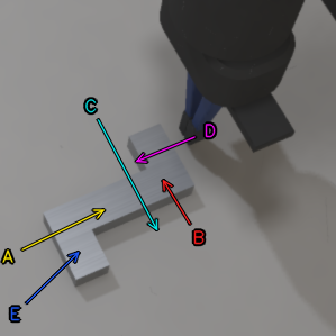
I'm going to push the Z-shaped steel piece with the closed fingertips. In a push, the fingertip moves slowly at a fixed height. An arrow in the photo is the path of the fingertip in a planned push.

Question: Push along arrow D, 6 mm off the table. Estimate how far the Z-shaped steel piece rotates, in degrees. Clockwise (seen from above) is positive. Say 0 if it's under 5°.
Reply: -9
